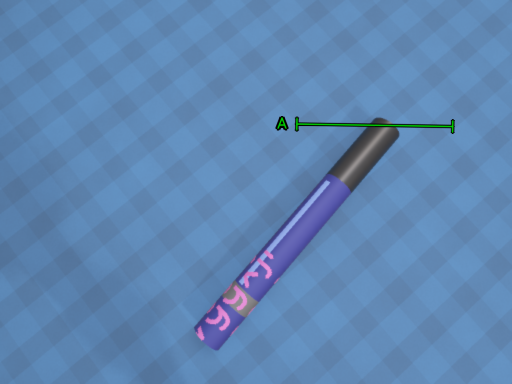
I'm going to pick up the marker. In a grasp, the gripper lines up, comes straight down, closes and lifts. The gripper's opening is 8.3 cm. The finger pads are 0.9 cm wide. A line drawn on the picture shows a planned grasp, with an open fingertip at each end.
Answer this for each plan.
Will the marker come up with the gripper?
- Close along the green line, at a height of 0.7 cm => No.
